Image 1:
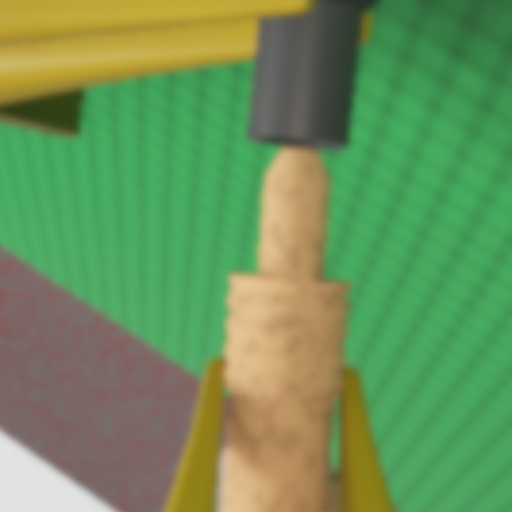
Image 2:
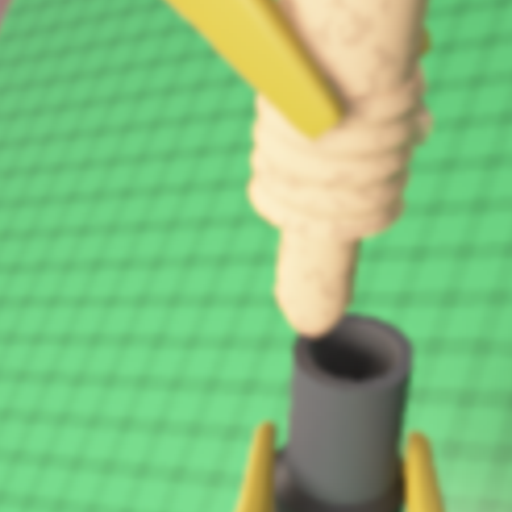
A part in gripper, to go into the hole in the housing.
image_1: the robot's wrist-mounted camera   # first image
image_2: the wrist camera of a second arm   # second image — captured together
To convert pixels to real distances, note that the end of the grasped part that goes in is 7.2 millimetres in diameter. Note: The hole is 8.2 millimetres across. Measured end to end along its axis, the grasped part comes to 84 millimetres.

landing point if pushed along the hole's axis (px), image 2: (311, 331)
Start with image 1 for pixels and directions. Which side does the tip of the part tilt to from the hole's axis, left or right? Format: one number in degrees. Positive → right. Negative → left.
-2
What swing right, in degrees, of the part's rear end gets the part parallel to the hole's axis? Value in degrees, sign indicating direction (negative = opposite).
-2
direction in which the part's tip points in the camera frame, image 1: [0.07, -0.99, -0.10]
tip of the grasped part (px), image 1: (300, 150)
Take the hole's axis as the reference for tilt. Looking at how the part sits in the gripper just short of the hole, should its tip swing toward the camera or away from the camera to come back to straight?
Its tip should swing 2° away from the camera.
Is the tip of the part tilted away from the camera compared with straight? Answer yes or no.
no
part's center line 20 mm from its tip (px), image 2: (335, 135)
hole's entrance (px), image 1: (297, 143)
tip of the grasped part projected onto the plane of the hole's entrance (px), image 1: (301, 138)
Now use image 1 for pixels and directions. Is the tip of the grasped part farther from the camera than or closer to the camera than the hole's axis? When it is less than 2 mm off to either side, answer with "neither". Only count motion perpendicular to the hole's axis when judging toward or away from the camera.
closer
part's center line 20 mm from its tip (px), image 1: (287, 330)
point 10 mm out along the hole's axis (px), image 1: (288, 230)
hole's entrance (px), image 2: (353, 350)
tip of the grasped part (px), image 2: (311, 320)
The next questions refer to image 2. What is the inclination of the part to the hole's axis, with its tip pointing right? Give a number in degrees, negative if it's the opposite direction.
-2
